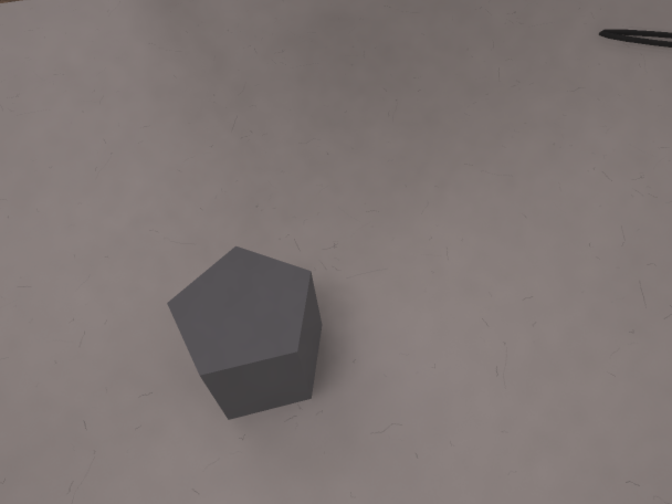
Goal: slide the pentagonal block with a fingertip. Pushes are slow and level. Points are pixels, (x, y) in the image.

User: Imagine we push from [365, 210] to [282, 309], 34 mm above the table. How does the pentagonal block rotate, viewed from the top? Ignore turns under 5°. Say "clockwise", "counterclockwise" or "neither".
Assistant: clockwise
